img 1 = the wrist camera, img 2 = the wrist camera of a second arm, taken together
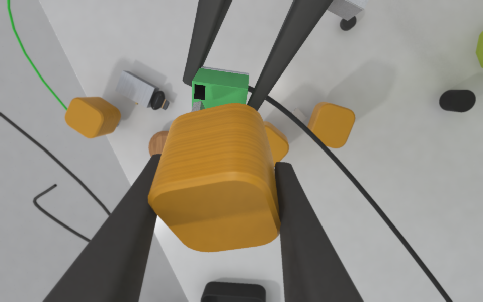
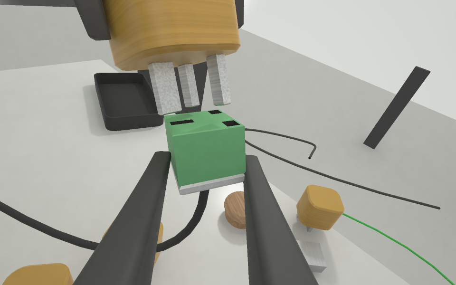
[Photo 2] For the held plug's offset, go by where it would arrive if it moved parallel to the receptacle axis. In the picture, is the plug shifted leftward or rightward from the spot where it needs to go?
It's shifted leftward.
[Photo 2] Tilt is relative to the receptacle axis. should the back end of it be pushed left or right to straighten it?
right
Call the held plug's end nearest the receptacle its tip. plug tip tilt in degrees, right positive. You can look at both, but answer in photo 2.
5
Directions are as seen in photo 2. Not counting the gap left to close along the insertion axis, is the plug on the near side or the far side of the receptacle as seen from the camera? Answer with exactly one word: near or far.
near
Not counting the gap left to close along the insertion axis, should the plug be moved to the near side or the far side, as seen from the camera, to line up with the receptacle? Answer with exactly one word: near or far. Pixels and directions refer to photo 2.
far
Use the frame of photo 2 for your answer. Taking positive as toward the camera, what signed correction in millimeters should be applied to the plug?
-1.2 mm
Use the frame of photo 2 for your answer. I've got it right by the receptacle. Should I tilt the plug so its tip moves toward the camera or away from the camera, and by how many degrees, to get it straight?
Tip away from the camera, 7°
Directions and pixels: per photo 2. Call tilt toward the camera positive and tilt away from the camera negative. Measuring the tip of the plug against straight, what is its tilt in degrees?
+7°
